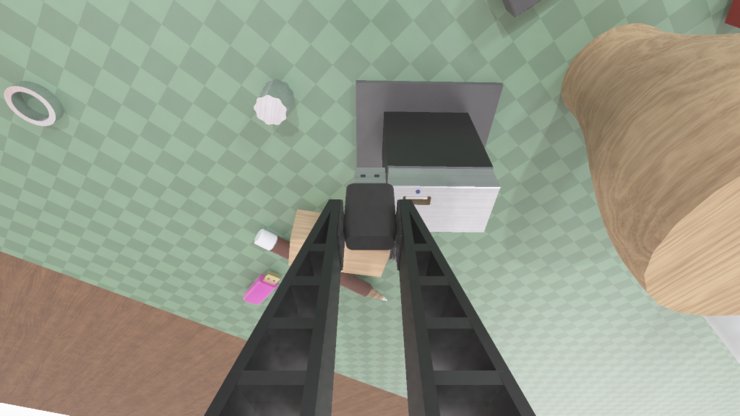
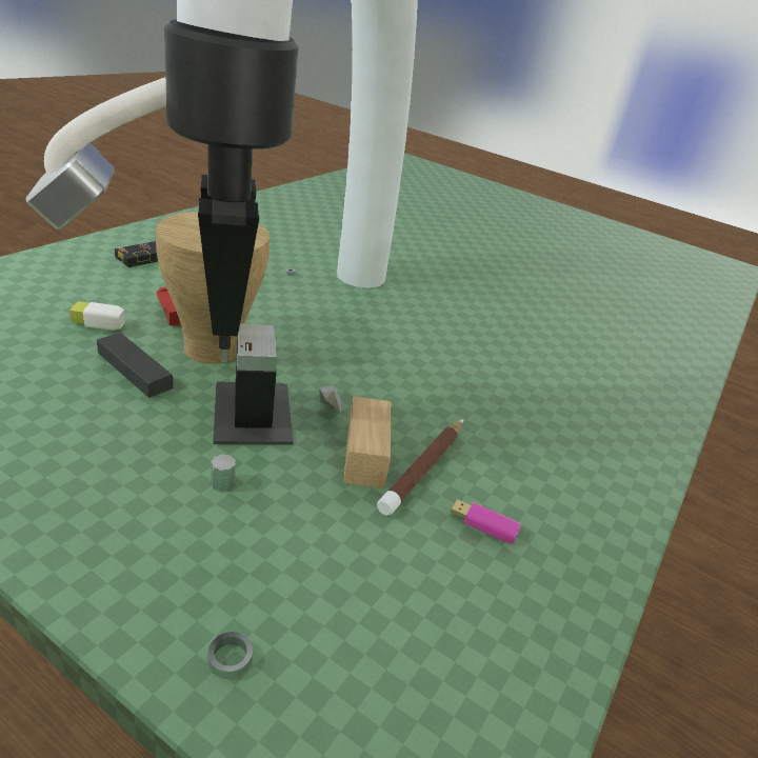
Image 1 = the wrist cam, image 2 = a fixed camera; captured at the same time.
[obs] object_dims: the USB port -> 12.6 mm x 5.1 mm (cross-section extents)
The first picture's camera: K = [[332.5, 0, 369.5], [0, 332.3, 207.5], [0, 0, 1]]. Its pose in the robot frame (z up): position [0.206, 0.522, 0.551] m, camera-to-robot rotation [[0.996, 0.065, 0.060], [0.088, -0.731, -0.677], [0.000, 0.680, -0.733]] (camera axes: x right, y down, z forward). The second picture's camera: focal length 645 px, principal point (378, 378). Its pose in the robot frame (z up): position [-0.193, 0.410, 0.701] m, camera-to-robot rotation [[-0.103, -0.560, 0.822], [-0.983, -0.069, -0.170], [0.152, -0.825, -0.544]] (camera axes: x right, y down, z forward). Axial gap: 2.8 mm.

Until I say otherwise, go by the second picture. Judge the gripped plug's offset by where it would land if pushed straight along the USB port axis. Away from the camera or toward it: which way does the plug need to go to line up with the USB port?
away
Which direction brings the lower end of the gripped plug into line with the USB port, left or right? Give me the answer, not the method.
Right
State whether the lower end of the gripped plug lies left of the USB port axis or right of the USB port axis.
Left
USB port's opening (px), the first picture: (416, 200)
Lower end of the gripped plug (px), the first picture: (370, 171)
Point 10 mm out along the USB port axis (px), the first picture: (419, 216)
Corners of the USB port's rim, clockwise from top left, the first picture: (402, 196), (431, 196), (429, 205), (402, 204)
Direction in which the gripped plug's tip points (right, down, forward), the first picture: [0.00, -0.68, 0.73]
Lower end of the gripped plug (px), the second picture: (224, 357)
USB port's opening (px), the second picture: (248, 346)
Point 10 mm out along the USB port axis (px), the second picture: (249, 335)
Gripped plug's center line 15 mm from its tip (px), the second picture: (224, 339)
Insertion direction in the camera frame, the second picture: [-0.15, 0.83, 0.54]
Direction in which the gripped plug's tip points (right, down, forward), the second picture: [-0.15, 0.83, 0.54]
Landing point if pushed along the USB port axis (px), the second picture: (224, 360)
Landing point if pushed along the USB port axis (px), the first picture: (370, 167)
